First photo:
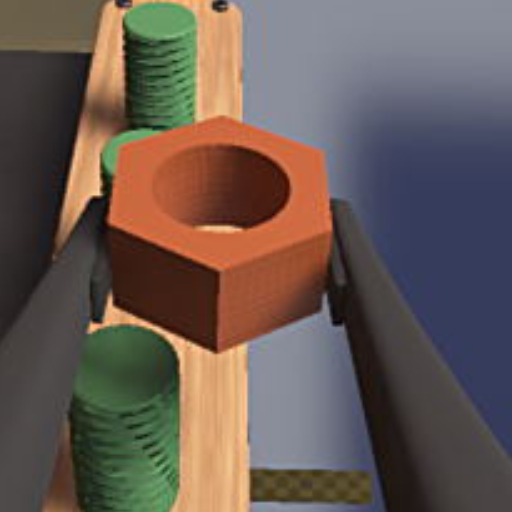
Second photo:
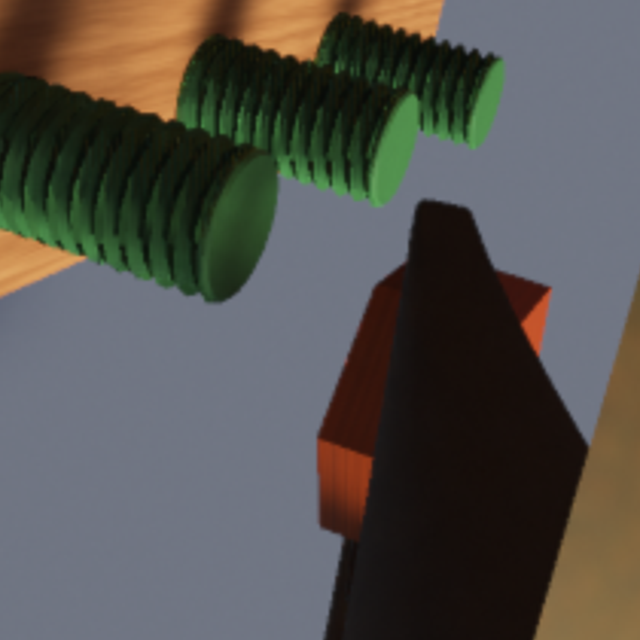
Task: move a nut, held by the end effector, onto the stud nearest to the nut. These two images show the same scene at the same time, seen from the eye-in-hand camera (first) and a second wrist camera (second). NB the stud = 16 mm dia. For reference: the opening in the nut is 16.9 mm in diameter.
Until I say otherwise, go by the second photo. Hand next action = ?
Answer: Shift the nut 10.3 mm toward the top of the picture and 7.5 mm nearer to the camera. Then push it straight on.
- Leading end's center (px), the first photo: (217, 268)
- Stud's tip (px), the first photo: (122, 363)
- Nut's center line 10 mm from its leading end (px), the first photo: (220, 208)
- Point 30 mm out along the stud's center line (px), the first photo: (114, 188)
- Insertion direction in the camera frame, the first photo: [-0.04, 0.79, 0.61]
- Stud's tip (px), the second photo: (245, 228)
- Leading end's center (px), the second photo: (371, 383)
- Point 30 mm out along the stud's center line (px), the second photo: (542, 326)
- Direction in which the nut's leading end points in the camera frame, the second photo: [-0.93, -0.31, 0.21]
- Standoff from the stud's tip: 14.8 mm
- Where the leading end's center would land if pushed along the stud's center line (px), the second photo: (235, 336)
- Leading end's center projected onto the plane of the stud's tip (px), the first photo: (214, 348)
